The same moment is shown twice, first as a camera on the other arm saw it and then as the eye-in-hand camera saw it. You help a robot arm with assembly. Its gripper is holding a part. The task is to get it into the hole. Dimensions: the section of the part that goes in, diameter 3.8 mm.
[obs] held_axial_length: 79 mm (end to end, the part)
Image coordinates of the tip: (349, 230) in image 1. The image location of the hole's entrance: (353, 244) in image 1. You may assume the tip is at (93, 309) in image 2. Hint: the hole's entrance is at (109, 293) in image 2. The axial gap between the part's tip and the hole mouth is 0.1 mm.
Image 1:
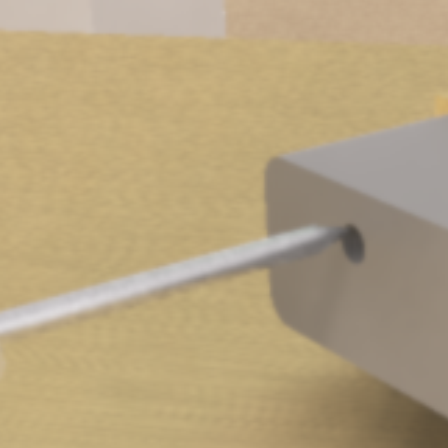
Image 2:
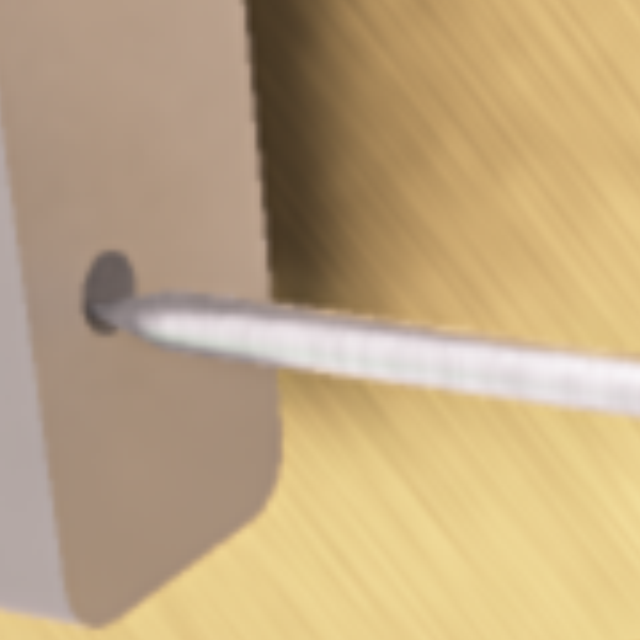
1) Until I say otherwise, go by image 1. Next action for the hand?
Shift the part 1.9 mm toward the bottom of the picture. Then push it straight in.
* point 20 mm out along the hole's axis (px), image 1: (223, 281)
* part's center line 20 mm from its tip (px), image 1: (219, 266)
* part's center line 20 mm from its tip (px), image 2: (382, 349)
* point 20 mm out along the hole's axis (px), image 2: (396, 332)
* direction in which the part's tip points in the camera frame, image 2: [-0.94, -0.13, 0.30]
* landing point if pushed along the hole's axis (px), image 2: (91, 308)
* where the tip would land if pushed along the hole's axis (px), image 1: (350, 229)
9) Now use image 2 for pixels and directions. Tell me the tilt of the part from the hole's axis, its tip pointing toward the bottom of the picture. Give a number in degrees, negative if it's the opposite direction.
0.0
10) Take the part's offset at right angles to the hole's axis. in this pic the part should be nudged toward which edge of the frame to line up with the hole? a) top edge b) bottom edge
a
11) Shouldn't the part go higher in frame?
Yes
